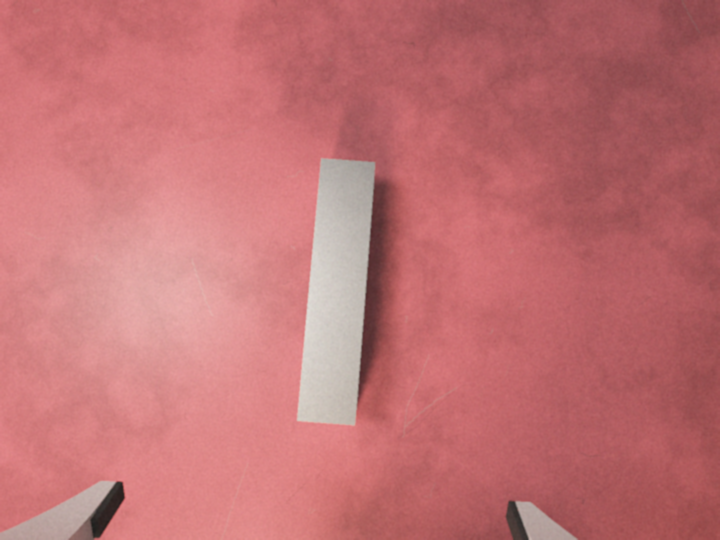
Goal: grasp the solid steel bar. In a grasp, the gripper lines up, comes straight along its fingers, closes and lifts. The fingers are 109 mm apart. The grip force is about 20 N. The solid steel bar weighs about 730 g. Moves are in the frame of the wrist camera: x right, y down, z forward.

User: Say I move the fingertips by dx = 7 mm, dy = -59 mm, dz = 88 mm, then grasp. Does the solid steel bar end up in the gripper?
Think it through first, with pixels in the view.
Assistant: Open fingertips: [232, 277] and [464, 288]
Their height above the table: 24 mm
Way in: clear.
The fingers overlap it by 8 mm from their tips.
Width at the pads: 25 mm
Once gripped, the pads press on it head-on.
Weight: about 730 g
Center of mass: [338, 289]
The pads can hold that.
Answer: Yes.

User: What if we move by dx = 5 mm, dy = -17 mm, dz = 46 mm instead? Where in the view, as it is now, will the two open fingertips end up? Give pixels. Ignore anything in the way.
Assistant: [197, 389] and [482, 403]
